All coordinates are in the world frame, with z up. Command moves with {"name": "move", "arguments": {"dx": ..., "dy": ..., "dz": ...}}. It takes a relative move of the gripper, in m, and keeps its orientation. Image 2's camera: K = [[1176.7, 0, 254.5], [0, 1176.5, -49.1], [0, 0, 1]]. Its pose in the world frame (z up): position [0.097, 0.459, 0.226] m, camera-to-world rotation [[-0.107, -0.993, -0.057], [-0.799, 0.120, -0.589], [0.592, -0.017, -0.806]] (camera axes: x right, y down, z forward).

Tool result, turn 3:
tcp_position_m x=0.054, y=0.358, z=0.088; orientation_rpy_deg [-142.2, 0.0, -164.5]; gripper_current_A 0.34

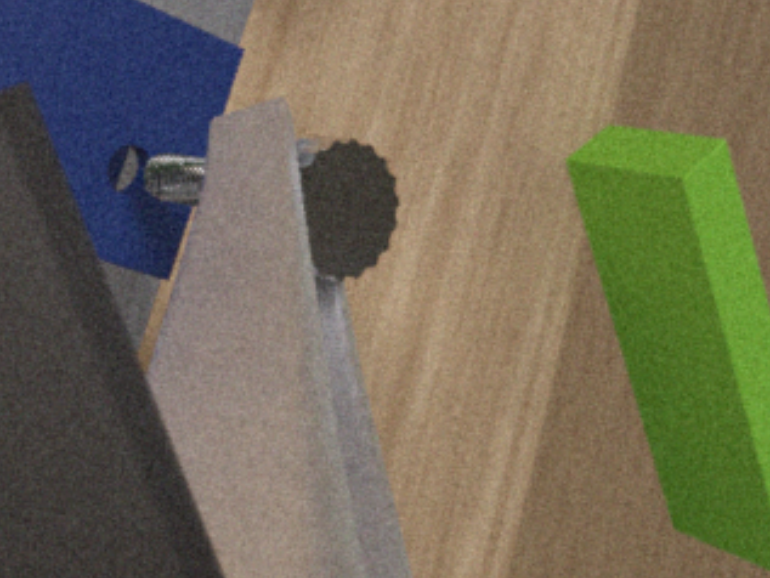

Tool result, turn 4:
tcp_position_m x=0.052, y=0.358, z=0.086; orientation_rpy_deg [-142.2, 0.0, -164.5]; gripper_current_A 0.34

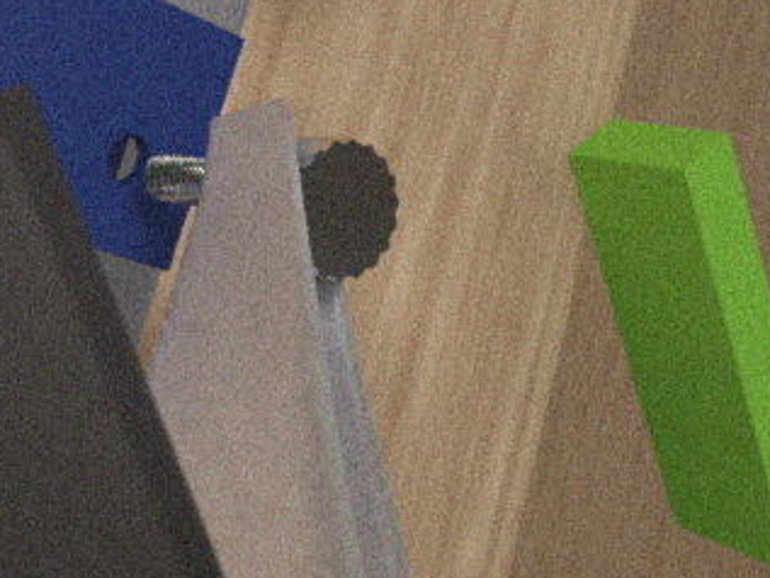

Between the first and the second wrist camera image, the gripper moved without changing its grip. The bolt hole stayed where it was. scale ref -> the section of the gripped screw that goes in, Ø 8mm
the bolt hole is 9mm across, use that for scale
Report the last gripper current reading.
0.34 A

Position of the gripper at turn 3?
x=0.054, y=0.358, z=0.088

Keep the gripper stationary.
{"name": "move", "arguments": {"dx": 0.000, "dy": 0.000, "dz": 0.000}}
